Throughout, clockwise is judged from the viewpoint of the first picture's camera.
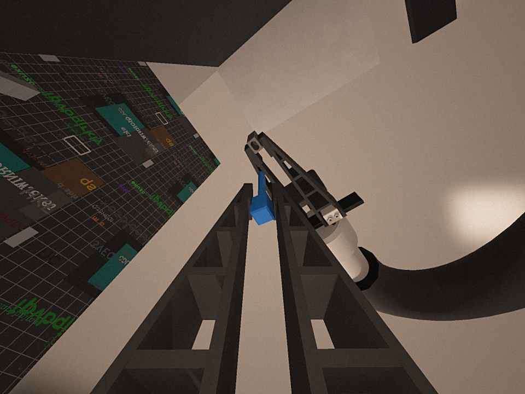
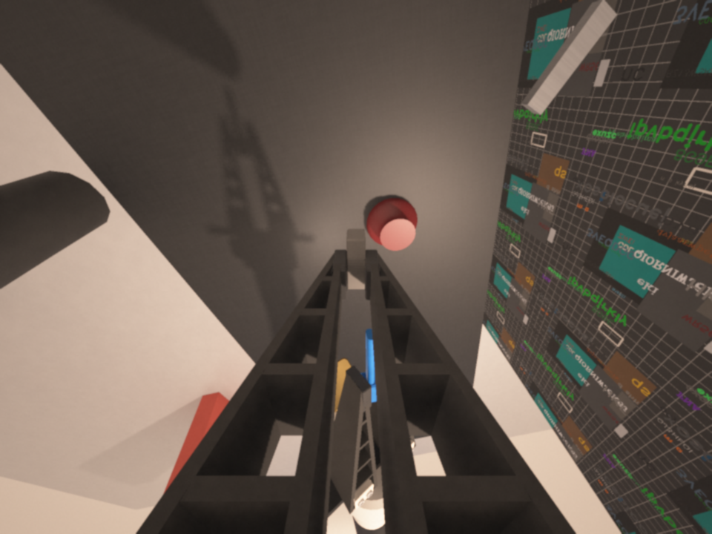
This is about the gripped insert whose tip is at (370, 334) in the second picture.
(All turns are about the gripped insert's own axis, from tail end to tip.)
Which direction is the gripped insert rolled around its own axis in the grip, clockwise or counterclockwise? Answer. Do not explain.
counterclockwise
